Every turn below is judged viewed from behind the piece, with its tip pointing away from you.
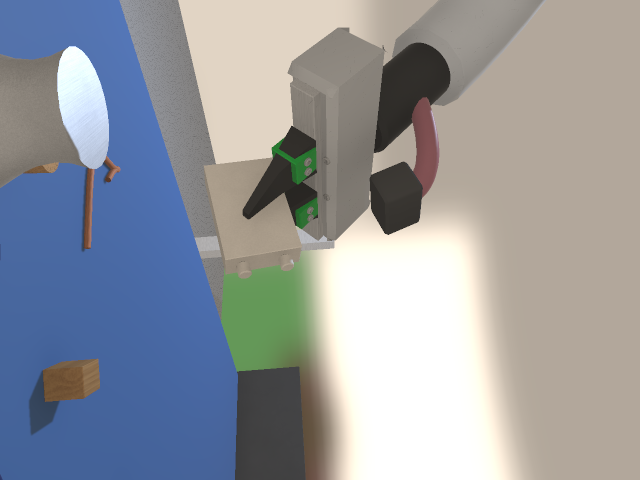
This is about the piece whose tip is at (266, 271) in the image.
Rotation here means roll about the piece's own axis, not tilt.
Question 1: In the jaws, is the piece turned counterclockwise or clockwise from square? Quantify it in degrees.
Counterclockwise, 9 degrees
